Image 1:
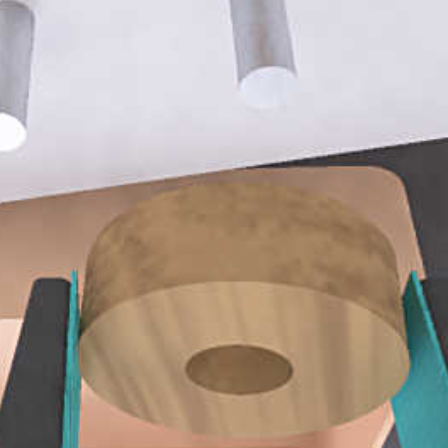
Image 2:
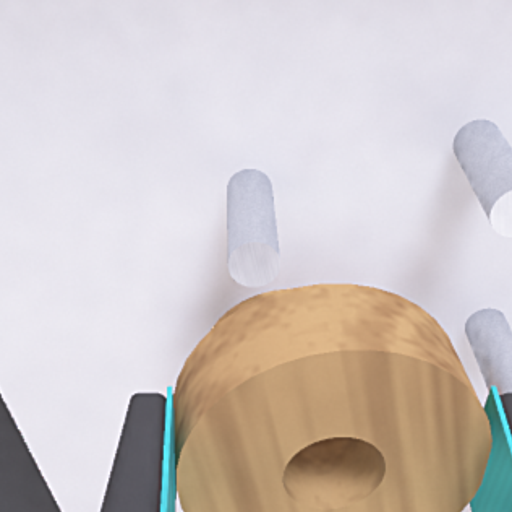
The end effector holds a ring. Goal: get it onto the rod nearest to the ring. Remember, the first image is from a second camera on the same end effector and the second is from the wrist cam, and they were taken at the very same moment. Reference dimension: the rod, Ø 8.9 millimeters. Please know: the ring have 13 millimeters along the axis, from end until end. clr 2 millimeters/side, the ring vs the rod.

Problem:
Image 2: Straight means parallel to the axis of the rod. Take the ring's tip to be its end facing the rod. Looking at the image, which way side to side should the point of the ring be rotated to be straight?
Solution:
Right
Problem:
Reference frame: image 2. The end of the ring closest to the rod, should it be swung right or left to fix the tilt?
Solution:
It should be swung right.
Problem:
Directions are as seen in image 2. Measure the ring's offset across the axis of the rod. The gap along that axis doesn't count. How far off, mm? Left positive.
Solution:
-7.1 mm
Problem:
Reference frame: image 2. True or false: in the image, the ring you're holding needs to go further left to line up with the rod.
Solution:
True
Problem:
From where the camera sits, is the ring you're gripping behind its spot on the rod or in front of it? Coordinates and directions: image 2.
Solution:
Behind
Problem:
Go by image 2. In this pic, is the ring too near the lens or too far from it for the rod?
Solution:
Too far
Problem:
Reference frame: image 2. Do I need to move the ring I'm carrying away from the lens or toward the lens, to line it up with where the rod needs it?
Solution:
I need to move it toward the lens.
